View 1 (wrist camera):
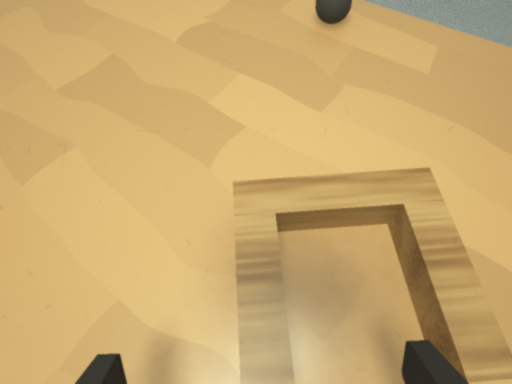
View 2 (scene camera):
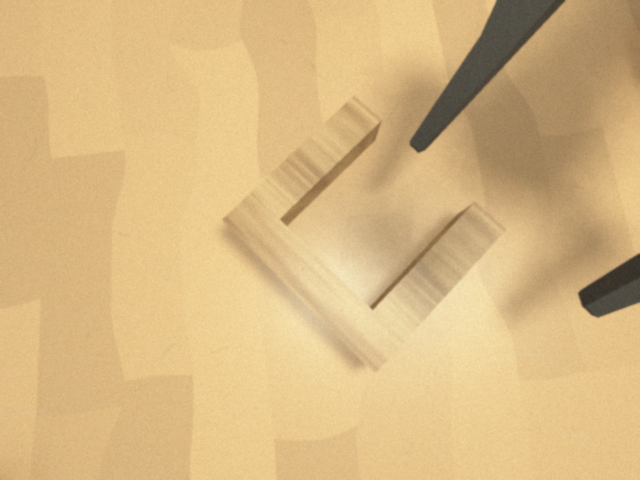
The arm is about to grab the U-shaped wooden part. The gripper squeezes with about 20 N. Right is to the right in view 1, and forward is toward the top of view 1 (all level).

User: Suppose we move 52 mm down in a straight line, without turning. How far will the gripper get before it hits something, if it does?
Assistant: About 43 mm
